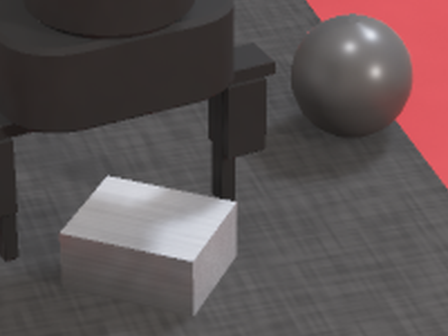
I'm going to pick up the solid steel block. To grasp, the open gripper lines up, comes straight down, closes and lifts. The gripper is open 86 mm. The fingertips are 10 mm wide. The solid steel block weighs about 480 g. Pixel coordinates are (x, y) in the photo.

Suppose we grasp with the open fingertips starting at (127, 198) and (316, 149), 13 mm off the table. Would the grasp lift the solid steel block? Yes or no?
No
